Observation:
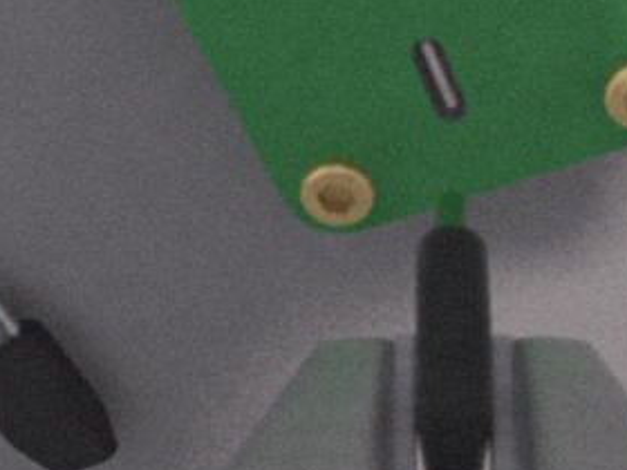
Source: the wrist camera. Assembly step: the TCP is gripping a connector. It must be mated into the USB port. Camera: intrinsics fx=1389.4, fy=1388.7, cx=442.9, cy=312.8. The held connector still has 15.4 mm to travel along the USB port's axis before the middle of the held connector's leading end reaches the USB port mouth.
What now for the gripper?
Twist the connector 21° anticlockwise, as seen from its back end. Move the connector 1.1 mm to the left and 5.4 mm nearer to the camera. Then push it straight in.
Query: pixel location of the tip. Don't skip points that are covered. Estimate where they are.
(450, 230)
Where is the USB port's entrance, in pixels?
(439, 80)
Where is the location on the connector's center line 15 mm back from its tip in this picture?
(452, 350)
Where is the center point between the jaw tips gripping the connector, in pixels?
(452, 352)
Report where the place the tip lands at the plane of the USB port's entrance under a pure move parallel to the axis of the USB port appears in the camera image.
(451, 133)
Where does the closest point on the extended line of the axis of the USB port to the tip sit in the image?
(437, 174)
